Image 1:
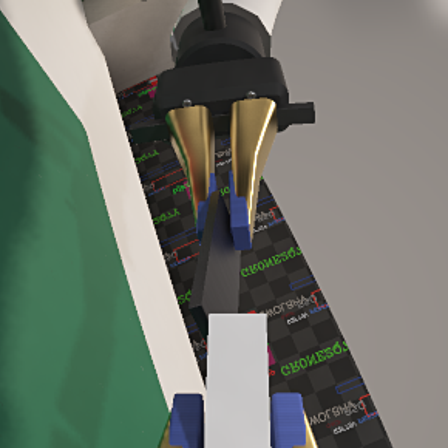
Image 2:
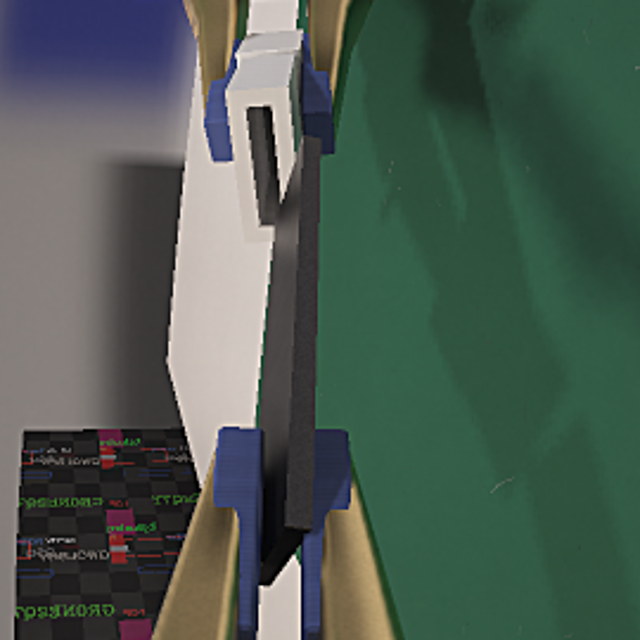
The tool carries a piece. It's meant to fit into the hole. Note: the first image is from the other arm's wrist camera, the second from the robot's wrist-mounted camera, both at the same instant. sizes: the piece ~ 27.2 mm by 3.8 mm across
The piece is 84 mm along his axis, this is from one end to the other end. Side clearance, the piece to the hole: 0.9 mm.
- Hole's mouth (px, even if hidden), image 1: [237, 353]
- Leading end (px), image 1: [213, 343]
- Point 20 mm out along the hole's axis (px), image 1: [237, 294]
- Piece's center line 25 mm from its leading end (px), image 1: [218, 294]
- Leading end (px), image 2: [296, 183]
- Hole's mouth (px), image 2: [265, 168]
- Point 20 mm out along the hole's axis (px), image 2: [257, 203]
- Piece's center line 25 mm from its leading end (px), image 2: [291, 267]
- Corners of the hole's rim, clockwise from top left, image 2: [245, 107], [271, 105], [283, 225], [259, 227]
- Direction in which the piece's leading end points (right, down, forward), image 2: [0.04, -0.83, 0.56]
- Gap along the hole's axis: 4.5 mm
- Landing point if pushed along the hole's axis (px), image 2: [297, 176]
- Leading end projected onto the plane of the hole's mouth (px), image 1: [212, 357]

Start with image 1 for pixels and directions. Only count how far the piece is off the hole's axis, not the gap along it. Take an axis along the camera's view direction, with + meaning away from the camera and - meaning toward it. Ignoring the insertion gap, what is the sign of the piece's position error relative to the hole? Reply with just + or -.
+

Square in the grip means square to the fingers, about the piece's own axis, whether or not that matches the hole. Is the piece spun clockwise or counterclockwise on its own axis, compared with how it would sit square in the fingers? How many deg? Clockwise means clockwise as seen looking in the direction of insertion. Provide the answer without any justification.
12° clockwise

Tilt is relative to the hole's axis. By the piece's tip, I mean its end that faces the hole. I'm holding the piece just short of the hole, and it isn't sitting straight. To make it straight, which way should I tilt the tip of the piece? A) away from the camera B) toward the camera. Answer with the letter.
A

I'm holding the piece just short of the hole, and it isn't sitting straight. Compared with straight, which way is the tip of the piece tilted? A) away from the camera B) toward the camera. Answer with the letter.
B

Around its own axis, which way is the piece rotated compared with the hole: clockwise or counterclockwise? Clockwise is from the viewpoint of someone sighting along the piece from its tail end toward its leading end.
Clockwise

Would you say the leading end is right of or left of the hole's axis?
Left

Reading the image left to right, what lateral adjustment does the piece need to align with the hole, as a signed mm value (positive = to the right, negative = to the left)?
+6.8 mm

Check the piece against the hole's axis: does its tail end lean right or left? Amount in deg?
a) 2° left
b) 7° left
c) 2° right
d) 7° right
c

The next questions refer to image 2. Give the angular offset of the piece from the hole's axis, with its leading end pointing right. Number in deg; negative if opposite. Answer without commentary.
-3
